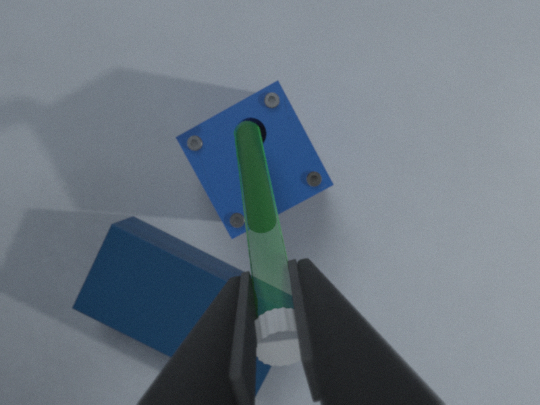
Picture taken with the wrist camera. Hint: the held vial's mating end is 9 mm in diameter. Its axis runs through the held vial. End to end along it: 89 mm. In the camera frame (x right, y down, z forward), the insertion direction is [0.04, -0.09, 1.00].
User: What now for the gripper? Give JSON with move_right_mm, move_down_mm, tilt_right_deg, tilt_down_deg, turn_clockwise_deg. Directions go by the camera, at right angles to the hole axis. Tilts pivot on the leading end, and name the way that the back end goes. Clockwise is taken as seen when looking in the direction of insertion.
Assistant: {"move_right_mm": 0.2, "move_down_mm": -0.1, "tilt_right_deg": -9, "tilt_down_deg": -31, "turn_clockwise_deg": 0}

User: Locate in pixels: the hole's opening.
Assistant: (250, 133)

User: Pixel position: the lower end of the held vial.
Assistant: (246, 131)

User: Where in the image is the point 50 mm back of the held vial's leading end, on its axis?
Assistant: (262, 223)

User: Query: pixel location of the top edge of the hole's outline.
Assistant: (250, 117)

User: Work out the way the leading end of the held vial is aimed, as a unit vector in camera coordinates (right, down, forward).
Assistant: [-0.12, -0.59, 0.80]

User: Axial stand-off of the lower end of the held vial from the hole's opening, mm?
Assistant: Hard to tell from nearly end-on: roughly 7 to 27 mm. A look from the side would settle it.

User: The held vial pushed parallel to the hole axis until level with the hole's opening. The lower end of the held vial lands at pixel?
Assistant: (250, 133)
